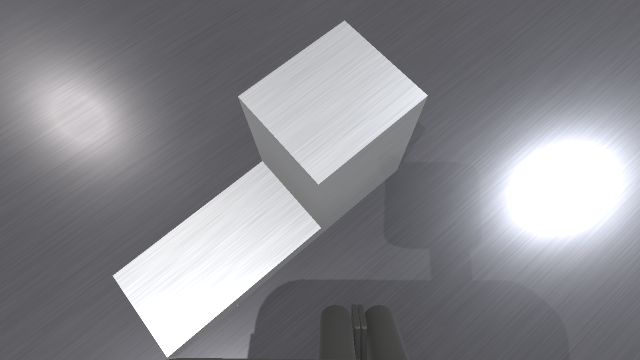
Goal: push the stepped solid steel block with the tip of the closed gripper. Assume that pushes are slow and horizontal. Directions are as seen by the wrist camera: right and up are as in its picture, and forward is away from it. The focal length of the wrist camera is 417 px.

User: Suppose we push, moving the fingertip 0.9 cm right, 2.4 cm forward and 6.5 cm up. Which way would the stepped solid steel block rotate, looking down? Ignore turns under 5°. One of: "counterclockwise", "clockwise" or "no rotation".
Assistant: counterclockwise
